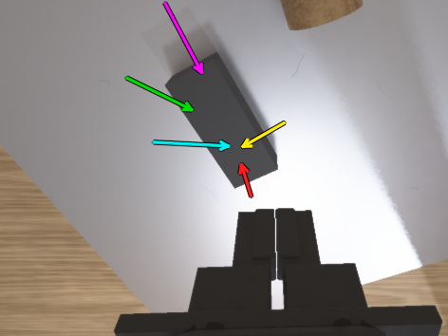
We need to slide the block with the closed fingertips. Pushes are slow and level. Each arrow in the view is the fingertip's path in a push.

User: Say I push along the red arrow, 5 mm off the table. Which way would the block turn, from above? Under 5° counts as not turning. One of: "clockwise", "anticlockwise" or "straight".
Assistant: straight
